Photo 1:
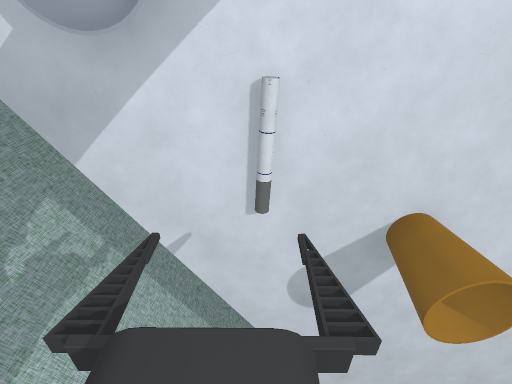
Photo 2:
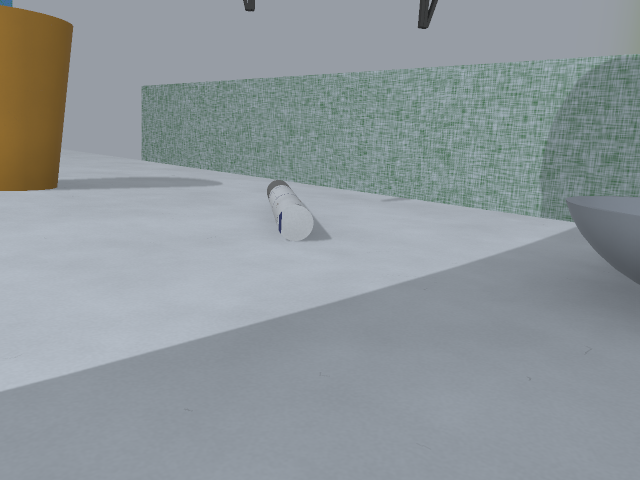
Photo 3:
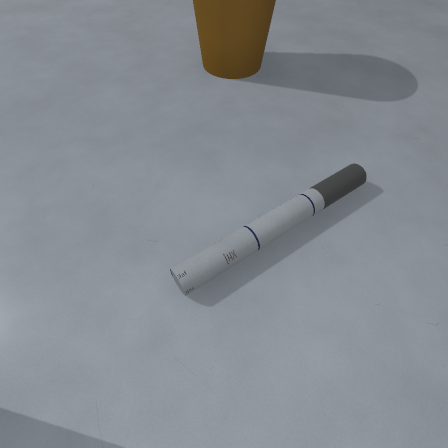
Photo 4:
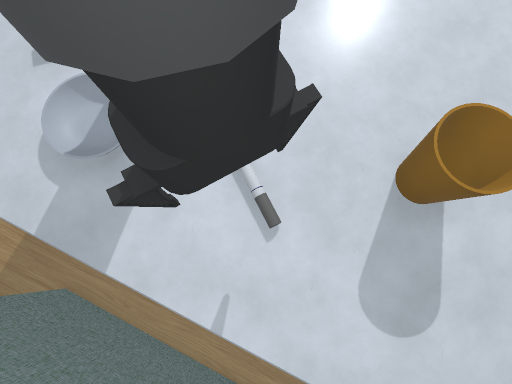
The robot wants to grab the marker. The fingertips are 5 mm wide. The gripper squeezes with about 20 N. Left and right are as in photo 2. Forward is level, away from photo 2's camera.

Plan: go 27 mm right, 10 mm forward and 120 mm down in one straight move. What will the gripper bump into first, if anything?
The marker
